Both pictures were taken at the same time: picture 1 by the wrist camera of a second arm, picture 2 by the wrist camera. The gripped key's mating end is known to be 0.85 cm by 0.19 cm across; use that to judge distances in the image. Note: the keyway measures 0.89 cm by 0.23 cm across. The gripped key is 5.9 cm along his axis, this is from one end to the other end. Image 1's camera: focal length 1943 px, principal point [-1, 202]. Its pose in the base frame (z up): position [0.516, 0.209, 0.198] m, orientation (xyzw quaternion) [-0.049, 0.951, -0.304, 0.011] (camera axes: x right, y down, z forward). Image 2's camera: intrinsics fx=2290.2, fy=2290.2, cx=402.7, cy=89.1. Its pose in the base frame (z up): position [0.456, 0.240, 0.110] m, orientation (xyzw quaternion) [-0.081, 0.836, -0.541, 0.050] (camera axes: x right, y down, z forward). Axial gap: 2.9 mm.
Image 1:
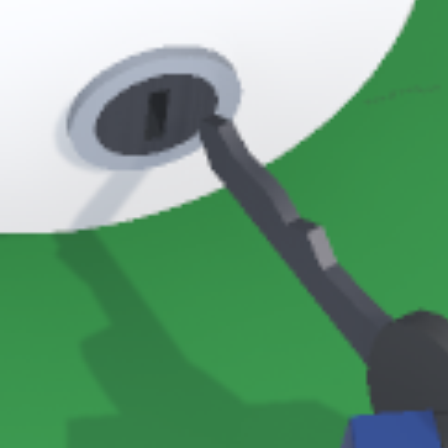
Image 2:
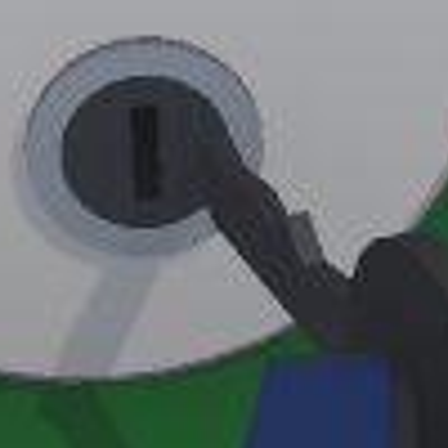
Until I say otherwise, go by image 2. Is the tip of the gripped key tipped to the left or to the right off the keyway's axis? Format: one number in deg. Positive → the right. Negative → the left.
-16
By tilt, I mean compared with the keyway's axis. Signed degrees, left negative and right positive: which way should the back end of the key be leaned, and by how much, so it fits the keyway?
-16°
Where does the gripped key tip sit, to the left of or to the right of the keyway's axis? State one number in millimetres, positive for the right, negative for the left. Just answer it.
5.1
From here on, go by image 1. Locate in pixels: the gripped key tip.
[207, 124]
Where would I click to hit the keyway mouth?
[156, 115]
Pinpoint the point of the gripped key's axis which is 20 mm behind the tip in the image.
[309, 252]
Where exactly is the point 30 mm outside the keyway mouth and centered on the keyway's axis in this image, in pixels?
[238, 335]
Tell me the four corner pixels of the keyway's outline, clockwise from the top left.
[149, 92], [169, 89], [163, 137], [143, 141]
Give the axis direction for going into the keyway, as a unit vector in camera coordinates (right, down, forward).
[-0.24, -0.79, 0.56]
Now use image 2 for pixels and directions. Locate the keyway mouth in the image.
[146, 153]
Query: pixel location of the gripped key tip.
[207, 159]
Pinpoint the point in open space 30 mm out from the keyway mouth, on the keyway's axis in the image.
[167, 329]
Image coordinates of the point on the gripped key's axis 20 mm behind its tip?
[297, 261]
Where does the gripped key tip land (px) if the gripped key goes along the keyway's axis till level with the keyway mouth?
[205, 144]
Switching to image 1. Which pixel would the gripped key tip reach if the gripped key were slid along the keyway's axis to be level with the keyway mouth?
[199, 104]
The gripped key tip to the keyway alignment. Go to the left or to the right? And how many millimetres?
5.0 mm left
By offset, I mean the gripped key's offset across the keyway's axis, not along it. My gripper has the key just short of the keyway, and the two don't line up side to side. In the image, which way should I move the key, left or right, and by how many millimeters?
Left, 5.0 mm
